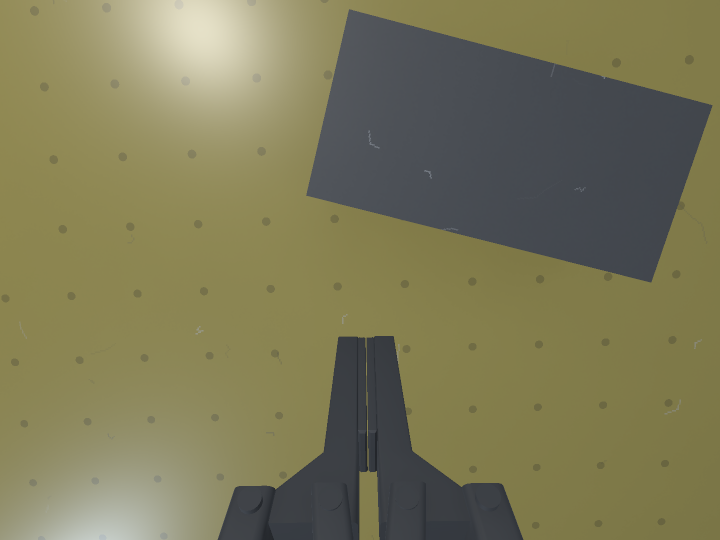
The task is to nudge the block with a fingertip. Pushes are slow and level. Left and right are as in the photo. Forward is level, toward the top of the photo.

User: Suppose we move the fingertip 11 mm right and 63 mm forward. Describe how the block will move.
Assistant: It slides, and turns clockwise by about 35° (seen from above).

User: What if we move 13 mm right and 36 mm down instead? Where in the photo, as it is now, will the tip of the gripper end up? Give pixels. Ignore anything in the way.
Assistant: [402, 324]

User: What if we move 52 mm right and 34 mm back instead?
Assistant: [550, 473]
